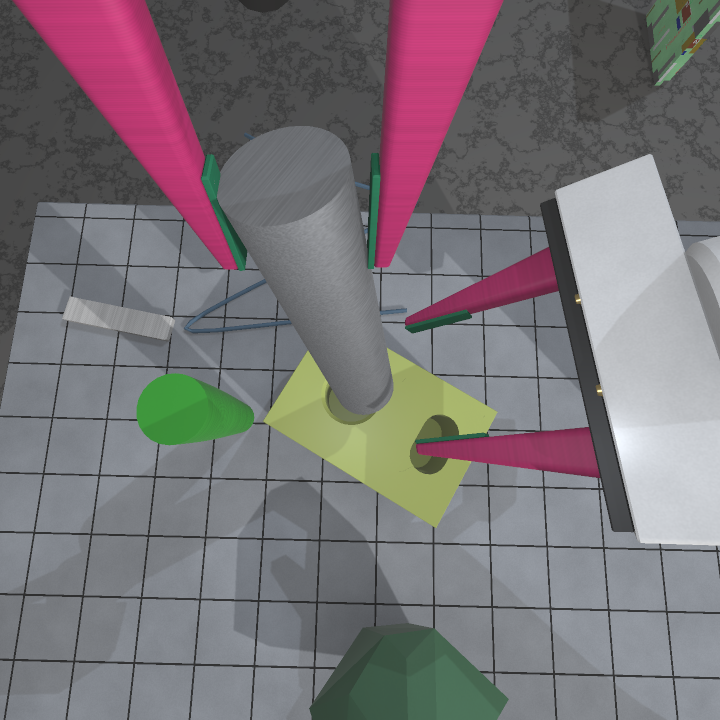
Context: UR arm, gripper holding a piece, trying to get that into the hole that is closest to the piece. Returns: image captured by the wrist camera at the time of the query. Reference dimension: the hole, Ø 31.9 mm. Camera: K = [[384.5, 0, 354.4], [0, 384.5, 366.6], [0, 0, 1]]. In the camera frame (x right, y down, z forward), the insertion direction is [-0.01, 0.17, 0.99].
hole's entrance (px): (351,394)
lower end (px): (364,386)
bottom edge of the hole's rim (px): (351,421)
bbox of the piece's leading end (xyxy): [336, 360, 393, 414]
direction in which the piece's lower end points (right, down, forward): [0.16, 0.40, 0.90]
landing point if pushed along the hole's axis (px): (363,391)
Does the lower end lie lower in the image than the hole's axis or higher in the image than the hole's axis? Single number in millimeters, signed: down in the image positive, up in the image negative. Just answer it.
-1
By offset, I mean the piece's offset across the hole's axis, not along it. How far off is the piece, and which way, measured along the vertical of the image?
1 mm toward the top
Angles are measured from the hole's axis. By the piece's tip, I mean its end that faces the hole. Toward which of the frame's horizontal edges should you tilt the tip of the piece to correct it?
Toward the top edge
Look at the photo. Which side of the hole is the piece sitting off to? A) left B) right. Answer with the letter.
B
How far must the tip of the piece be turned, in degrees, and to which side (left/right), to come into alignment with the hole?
10 degrees, left
